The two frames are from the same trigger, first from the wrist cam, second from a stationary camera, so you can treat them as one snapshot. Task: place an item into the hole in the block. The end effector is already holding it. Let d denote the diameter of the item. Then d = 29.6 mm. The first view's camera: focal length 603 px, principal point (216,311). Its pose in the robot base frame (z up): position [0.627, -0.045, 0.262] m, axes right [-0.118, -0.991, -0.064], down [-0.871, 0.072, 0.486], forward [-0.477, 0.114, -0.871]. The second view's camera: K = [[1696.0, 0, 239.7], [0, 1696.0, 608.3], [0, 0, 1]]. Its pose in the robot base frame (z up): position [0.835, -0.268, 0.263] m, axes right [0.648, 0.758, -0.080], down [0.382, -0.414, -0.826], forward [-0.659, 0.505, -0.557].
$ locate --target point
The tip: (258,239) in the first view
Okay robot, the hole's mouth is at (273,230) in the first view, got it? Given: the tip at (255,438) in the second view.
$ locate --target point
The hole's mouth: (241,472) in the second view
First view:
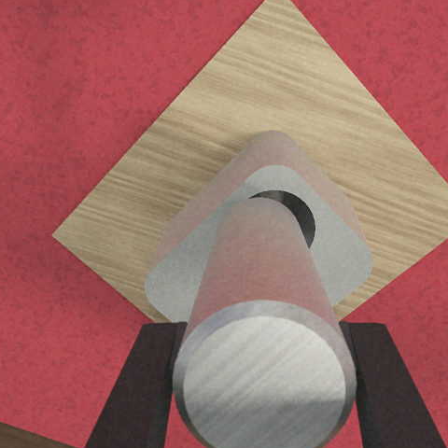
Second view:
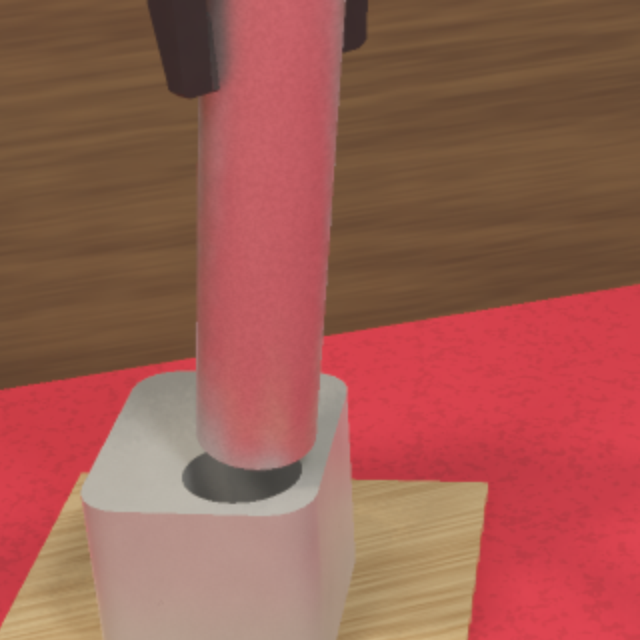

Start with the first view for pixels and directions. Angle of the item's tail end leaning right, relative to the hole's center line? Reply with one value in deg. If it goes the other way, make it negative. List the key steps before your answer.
Tip at (258,239)
50 mm back along its center line: (259,276)
If it were straight, that would be at (258,307)
The difference has a component of 2.6 px right
At about 3.65 px/mm, that's 2.6 / 3.65 = 0.7 mm
Its tail end leans asin(0.7 / 50) = 1° that way, so its tip points left
So: 1
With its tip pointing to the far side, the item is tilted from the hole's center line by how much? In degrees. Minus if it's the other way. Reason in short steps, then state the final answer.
If it were straight, the item would be seen about 22° from end-on
It's seen about 11° from end-on
Its tail end leans 22 - 11 = 11° to the near side, so its tip points to the far side
So: 11
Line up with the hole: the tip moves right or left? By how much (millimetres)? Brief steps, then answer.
Tip at (258,239), hole at (273,230)
Gap along the axis ≈ 7.4 mm
Pushed straight in, it lands at (258,231)
Its miss has a component of 14.7 px left
Scale that way ≈ 2.78 px/mm
Offset = 14.7 / 2.78 = 5.3 mm
So: 5.3 mm right
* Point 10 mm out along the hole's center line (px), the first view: (274,241)
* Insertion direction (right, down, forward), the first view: [0.06, -0.49, 0.87]
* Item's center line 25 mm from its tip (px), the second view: (259,353)
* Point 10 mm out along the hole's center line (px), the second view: (238,436)
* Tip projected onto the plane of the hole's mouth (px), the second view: (258,464)
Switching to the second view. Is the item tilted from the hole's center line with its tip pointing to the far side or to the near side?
Far side
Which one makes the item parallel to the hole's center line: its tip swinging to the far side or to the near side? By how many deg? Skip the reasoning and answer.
9 degrees to the near side
